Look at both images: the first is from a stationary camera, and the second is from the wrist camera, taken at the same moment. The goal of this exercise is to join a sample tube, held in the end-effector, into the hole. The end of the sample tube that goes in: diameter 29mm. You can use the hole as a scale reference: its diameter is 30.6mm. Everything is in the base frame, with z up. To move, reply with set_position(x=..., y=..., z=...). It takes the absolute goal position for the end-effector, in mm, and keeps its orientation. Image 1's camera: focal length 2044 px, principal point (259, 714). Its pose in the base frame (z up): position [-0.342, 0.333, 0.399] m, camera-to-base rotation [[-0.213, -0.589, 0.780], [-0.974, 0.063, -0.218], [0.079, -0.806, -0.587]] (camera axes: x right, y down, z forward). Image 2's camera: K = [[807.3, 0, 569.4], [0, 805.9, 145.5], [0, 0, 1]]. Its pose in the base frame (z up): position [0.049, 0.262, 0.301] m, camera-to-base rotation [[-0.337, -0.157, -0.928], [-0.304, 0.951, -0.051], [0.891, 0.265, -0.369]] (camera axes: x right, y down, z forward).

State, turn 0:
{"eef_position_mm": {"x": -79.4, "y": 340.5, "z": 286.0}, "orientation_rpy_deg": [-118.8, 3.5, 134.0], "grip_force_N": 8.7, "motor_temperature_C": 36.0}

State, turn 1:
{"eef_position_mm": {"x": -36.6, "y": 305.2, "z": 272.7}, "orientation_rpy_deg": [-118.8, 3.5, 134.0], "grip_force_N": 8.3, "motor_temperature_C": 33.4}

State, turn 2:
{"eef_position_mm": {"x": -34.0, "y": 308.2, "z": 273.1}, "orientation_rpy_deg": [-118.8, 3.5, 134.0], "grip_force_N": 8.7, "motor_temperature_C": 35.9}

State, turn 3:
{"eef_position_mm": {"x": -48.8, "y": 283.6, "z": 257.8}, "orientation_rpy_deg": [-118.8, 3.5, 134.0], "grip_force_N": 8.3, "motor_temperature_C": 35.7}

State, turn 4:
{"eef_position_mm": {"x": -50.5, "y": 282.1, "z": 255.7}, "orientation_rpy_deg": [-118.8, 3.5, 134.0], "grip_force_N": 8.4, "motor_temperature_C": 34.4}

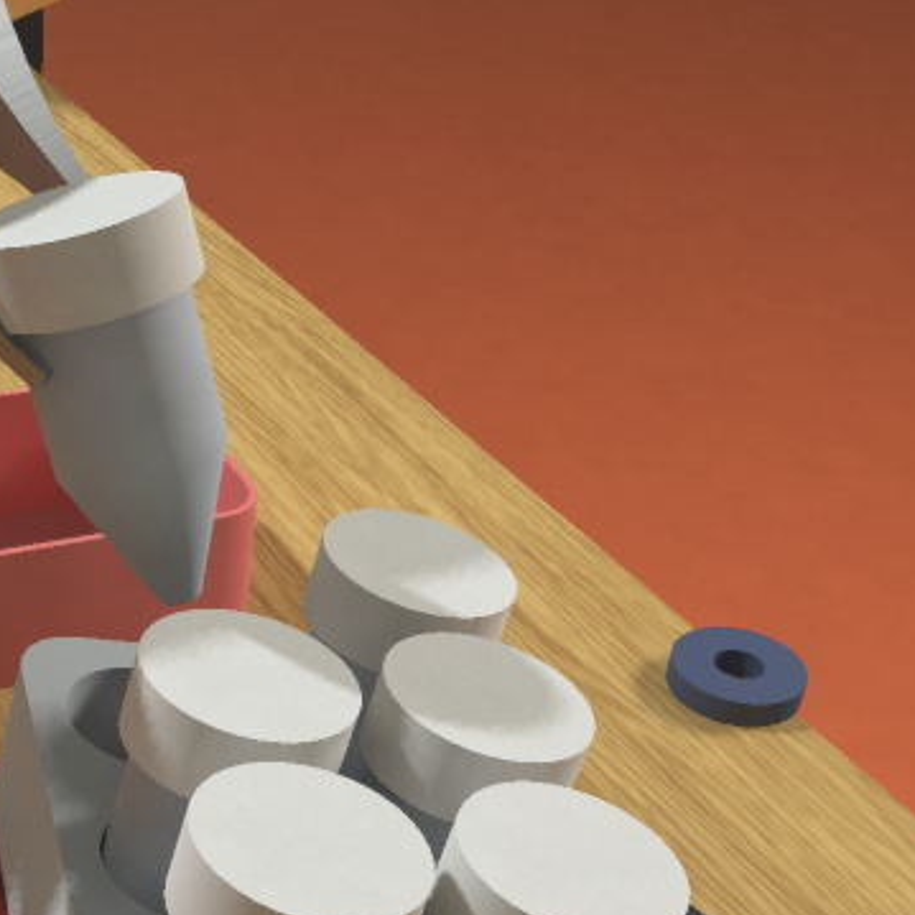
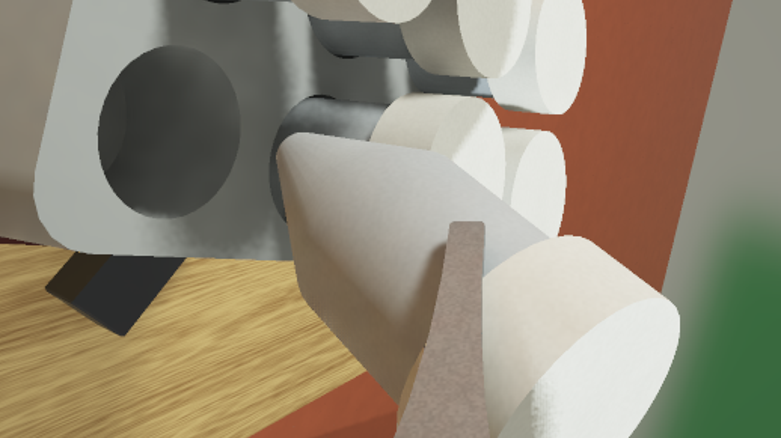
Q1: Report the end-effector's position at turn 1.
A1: {"x": -36.6, "y": 305.2, "z": 272.7}
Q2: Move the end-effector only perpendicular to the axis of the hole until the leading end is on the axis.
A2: set_position(x=-50.0, y=281.3, z=255.6)
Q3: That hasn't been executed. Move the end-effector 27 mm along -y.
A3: set_position(x=-50.5, y=255.1, z=255.7)
